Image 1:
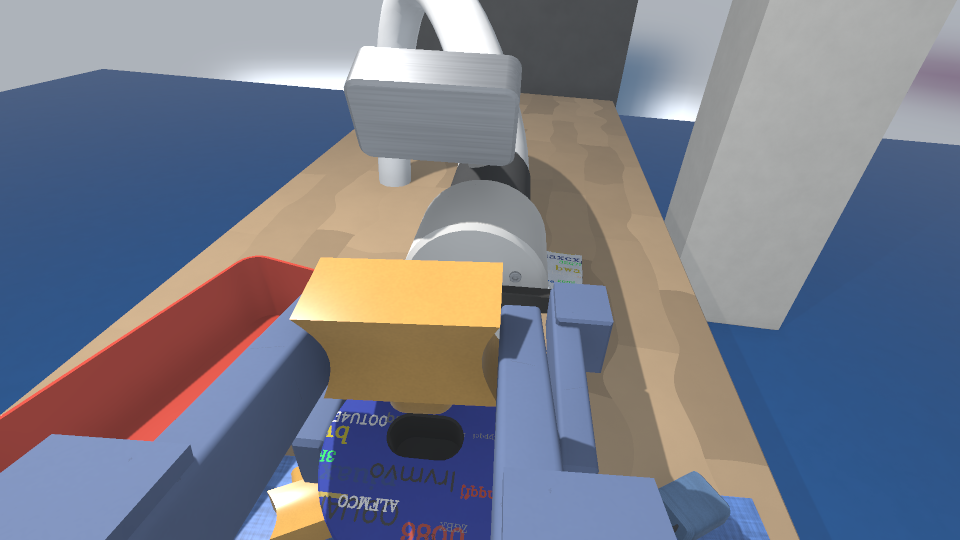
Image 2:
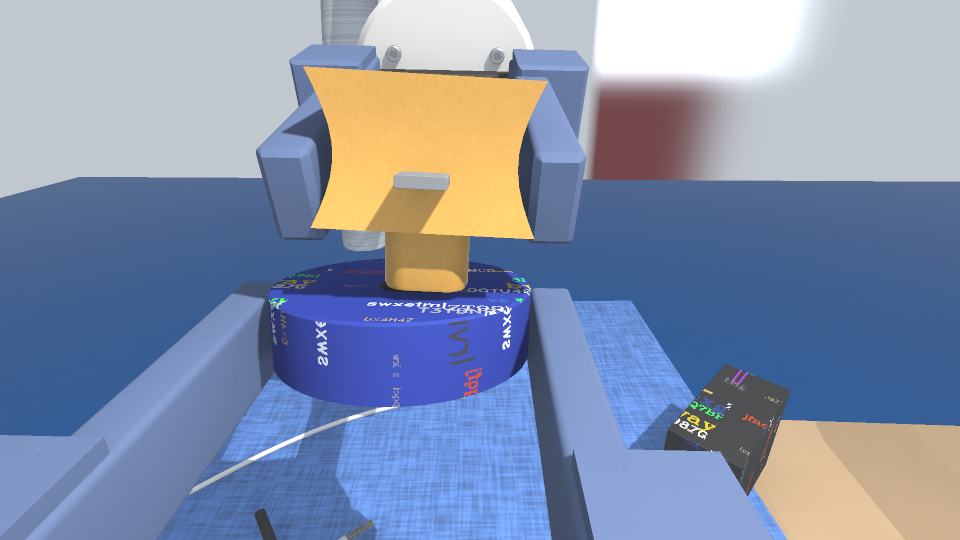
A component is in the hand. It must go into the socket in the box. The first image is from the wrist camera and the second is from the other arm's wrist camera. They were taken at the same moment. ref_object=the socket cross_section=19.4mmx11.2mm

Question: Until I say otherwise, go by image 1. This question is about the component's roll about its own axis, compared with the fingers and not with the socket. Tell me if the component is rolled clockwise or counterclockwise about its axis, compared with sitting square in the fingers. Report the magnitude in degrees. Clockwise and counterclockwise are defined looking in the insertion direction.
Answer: 0°

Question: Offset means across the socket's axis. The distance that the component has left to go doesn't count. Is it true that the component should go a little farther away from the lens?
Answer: No

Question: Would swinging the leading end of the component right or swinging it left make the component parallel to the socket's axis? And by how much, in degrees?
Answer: Left, 1°

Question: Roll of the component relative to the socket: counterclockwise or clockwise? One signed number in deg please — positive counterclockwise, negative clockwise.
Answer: 2

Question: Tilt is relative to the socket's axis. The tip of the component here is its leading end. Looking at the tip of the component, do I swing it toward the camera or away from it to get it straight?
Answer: Away

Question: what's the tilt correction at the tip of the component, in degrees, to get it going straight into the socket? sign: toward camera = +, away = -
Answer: -4°
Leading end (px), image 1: (422, 398)
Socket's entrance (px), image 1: (425, 435)
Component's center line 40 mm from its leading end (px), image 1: (403, 295)
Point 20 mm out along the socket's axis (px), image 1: (419, 397)
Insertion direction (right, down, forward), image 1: [-0.01, 0.71, 0.71]
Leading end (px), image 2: (426, 284)
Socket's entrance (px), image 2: (422, 285)
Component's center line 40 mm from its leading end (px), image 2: (431, 90)
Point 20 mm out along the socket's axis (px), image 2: (421, 202)
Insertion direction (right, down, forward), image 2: [-0.02, 0.98, 0.22]
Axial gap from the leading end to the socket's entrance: 2.8 mm
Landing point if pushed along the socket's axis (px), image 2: (426, 296)
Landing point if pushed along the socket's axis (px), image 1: (423, 403)

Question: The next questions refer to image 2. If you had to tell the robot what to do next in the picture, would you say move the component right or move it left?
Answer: I'd say move it left.

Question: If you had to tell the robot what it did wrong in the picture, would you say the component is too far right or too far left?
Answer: I'd say it's too far right.

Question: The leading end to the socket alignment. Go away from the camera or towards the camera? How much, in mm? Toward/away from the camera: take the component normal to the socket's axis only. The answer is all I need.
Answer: Away, 9.5 mm

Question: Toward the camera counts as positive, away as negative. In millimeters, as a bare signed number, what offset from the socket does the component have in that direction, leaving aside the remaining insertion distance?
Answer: 9.5
